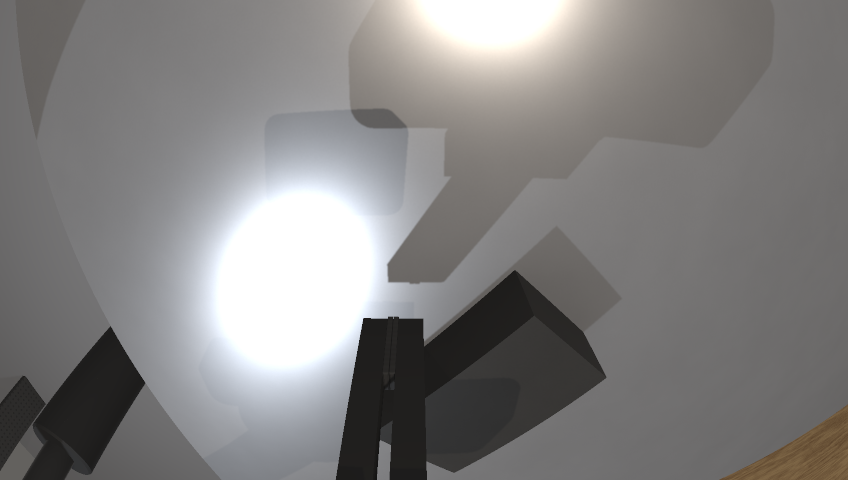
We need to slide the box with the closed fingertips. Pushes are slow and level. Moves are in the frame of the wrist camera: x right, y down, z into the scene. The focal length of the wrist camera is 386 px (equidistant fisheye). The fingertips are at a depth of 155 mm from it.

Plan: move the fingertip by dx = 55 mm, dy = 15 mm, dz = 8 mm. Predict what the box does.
It slides, and turns clockwise by about 30° (seen from above).
